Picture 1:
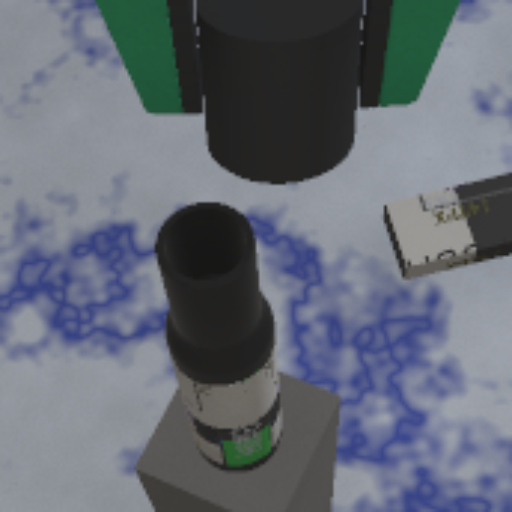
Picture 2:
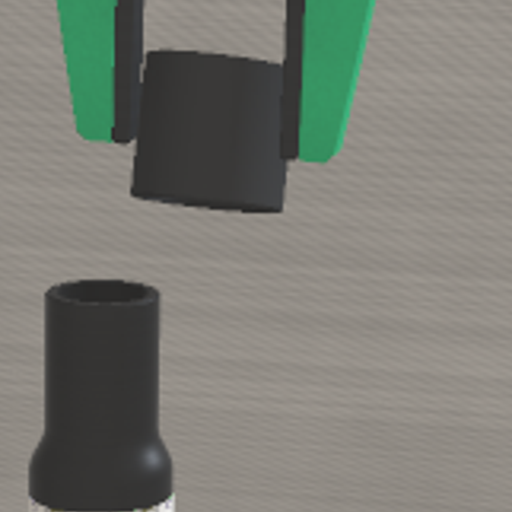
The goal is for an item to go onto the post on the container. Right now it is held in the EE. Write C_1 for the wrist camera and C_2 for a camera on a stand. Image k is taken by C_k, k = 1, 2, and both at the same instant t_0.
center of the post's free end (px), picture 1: [204, 243]
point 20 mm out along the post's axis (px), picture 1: [186, 139]

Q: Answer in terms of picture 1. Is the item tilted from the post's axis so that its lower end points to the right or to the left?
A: left
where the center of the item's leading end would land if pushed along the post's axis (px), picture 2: [205, 284]
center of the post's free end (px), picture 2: [103, 291]
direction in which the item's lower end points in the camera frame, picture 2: [-0.10, 0.99, -0.04]

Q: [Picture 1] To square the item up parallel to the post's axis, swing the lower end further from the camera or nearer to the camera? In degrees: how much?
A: further, 16°

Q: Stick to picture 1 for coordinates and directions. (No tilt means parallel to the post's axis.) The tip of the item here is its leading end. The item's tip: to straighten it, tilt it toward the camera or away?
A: Away, by 16°.
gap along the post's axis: 10.0 mm
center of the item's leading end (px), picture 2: [206, 204]
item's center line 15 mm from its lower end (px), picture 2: [219, 83]

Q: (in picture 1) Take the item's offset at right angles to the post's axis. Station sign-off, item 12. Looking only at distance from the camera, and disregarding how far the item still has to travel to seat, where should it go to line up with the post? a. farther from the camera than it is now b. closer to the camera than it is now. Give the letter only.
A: b

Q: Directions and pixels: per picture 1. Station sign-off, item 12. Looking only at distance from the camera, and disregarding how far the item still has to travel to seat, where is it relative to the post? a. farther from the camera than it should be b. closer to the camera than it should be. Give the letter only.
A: a
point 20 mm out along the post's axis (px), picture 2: [104, 128]
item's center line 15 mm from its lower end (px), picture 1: [279, 18]
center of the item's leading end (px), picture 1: [280, 138]
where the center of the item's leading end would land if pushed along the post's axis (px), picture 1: [282, 190]
